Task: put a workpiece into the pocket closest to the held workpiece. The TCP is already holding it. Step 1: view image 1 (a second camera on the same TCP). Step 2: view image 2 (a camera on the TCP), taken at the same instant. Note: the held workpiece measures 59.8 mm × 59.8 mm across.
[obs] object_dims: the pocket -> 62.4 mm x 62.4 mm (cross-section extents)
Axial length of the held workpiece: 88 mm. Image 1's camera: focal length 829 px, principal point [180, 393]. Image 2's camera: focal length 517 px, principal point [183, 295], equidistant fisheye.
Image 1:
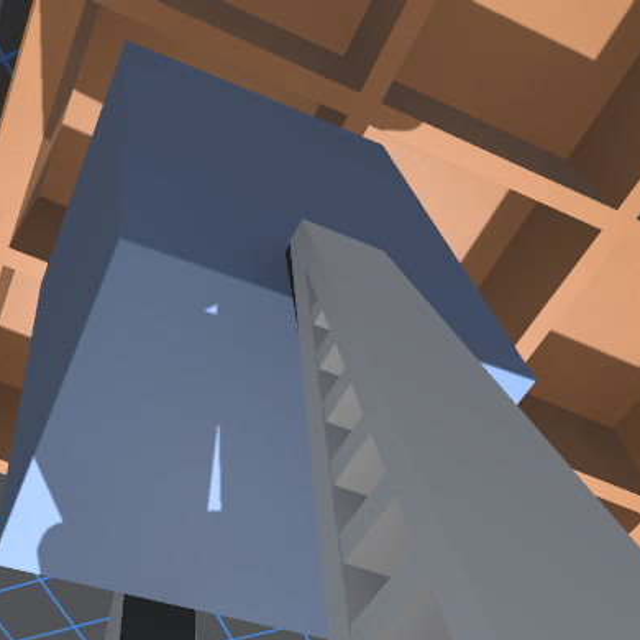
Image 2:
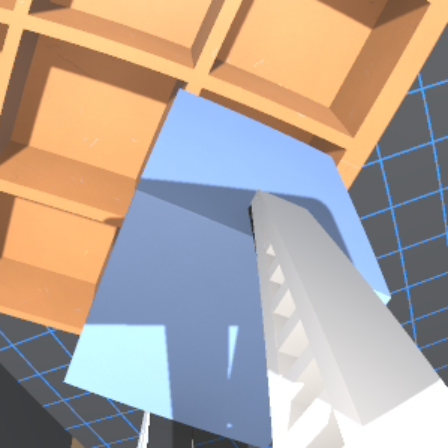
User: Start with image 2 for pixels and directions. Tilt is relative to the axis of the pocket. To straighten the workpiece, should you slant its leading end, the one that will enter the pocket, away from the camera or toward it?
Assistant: toward
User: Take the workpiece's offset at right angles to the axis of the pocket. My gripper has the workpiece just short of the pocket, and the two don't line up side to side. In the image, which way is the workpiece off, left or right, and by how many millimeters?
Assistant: Left, 8.0 mm
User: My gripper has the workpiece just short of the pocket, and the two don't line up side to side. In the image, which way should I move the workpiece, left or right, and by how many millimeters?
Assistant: Right, 8.0 mm
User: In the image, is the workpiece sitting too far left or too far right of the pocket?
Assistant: Left
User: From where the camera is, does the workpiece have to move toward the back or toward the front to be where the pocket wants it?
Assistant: back
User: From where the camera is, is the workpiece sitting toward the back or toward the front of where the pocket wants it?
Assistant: front
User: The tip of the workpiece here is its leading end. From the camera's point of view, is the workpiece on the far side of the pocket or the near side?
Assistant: The near side
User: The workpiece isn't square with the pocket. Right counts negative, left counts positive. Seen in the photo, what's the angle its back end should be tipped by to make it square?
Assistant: -5°
